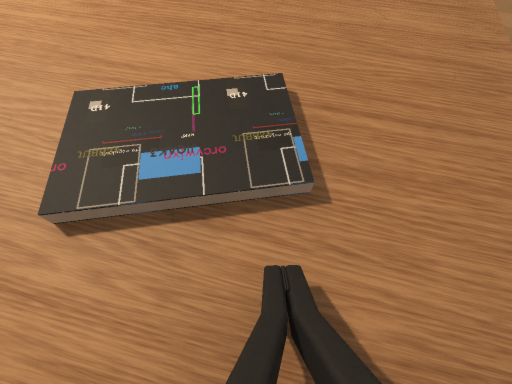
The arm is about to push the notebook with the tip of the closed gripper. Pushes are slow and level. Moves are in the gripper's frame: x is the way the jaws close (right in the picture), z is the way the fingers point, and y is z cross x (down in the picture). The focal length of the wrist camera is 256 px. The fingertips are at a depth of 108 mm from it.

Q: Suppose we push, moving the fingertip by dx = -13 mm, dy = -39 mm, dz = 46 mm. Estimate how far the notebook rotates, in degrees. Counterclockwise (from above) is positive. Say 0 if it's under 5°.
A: 12
